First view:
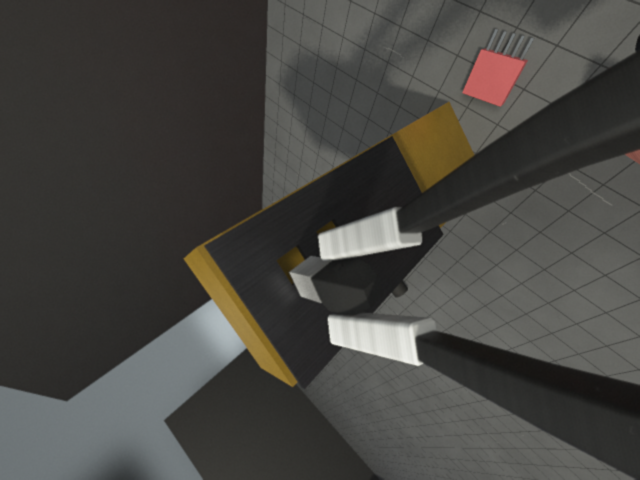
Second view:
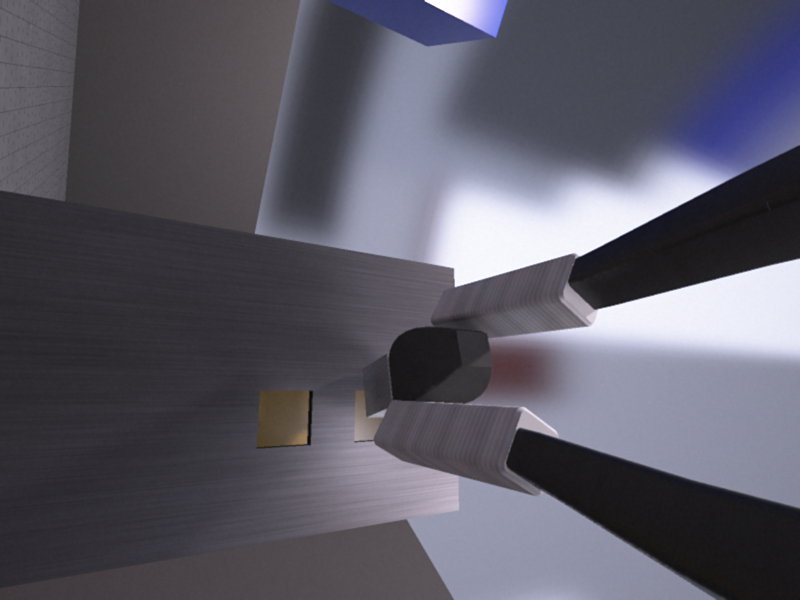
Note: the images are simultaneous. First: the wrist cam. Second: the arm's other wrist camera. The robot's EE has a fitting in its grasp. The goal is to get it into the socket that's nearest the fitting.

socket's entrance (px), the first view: (295,264)
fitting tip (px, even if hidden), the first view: (304,275)
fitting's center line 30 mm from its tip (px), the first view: (365,289)
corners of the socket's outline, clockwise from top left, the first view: (276,260), (298,244), (313,268), (292,285)
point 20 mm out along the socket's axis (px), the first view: (323,259)
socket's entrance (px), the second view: (377,415)
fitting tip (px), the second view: (384,393)
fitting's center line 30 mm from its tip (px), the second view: (462,354)
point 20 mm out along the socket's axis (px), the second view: (425,421)
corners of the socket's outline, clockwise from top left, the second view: (355,390), (398,390), (397,439), (354,442)
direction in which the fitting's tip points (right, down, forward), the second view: [-0.50, 0.39, 0.77]
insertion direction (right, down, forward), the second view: [-0.52, 0.16, 0.84]
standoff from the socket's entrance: 3 mm
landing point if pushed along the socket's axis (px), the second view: (379,393)
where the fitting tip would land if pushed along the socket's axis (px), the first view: (301,276)
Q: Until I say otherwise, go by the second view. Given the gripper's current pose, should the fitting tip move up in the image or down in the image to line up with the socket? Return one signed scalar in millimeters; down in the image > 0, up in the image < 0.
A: 5
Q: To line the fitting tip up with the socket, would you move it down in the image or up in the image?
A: down
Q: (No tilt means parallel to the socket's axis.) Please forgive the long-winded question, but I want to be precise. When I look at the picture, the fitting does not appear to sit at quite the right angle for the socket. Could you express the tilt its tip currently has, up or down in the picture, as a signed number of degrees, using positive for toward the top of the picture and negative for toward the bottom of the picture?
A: -14°
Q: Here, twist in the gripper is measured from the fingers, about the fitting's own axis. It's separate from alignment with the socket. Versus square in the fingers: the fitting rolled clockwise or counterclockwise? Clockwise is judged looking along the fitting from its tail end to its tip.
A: counterclockwise
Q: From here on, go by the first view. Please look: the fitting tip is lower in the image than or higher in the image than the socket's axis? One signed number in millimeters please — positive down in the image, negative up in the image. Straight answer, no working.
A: 5
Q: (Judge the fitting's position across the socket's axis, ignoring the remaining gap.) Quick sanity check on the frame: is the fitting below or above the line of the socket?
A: Below
